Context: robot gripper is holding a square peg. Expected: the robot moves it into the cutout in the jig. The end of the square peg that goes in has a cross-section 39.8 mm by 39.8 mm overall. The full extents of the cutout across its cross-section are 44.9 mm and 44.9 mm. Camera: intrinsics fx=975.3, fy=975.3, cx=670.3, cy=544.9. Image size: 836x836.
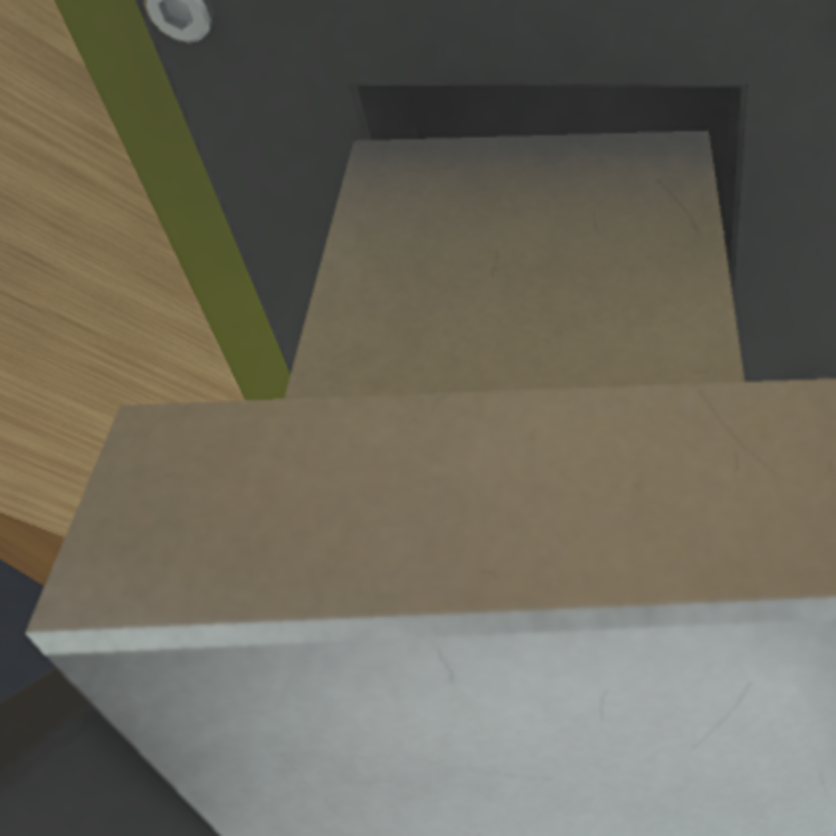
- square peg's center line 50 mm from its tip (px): x=537, y=602
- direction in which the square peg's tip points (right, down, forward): [-0.05, -0.79, 0.61]
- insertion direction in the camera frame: [0.00, -0.80, 0.60]
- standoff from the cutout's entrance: 7.9 mm
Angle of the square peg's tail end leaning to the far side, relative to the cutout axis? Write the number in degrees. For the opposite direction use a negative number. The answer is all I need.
-1
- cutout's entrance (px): x=564, y=251
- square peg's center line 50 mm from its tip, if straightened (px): x=511, y=605
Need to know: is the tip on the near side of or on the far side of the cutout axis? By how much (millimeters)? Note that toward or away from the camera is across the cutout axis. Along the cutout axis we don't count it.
near side, 1.0 mm
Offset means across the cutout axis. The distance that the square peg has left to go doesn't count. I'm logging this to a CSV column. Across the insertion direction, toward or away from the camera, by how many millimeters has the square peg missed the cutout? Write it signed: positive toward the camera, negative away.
1.0
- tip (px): x=549, y=281
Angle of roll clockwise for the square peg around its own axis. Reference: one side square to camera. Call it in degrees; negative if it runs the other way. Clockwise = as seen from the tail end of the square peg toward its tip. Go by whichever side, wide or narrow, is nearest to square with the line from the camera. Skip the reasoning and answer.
-7
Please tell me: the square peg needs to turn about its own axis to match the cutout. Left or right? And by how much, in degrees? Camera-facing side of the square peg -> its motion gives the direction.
0°
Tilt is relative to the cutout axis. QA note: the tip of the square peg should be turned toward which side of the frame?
Right
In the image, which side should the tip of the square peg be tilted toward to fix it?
Right
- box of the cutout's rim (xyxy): [355, 88, 741, 376]
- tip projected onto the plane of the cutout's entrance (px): x=554, y=243
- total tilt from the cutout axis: 3°
